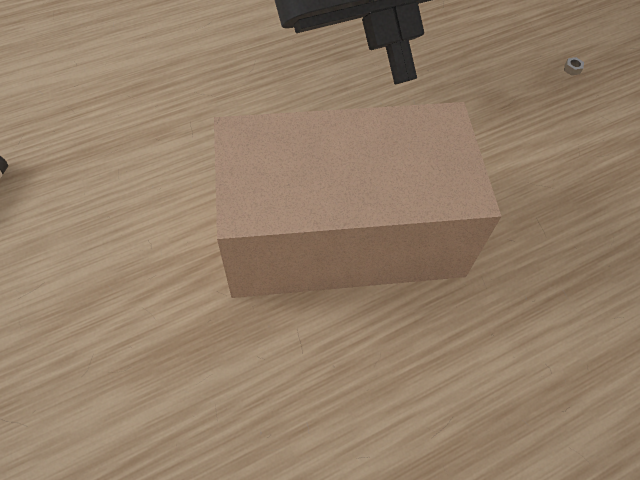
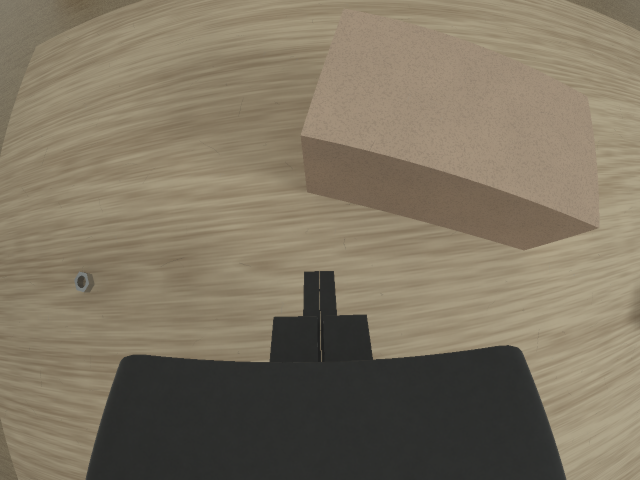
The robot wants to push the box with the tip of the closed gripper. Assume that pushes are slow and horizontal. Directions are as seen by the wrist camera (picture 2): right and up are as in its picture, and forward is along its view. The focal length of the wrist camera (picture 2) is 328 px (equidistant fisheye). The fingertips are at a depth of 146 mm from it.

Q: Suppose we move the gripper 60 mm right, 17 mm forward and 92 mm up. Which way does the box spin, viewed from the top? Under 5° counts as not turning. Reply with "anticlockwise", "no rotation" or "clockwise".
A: clockwise
